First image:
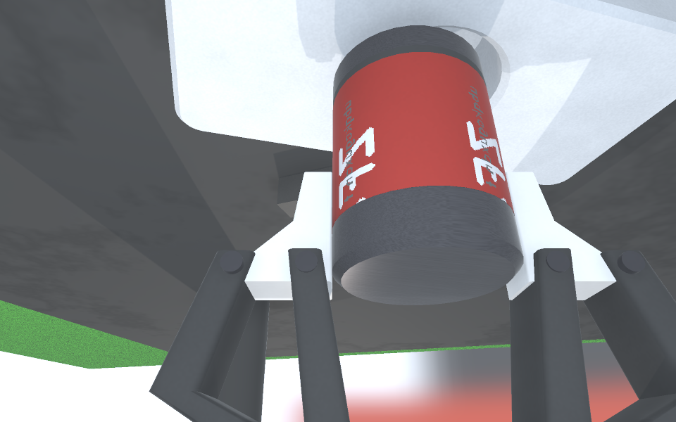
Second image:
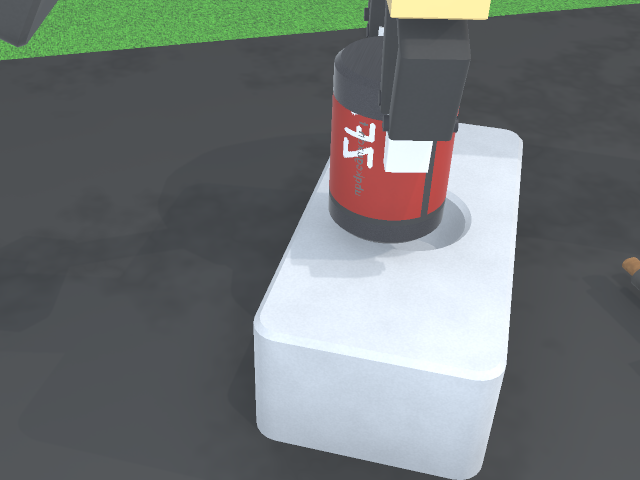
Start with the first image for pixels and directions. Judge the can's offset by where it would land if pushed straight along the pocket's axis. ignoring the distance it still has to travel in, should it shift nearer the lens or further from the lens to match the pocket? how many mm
further from the lens, 11.5 mm

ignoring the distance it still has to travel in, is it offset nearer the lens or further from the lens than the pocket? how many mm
nearer the lens, 11.5 mm

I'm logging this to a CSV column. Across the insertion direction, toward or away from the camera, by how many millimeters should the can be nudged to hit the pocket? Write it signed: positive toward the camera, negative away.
-11.5

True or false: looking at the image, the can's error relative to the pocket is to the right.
False
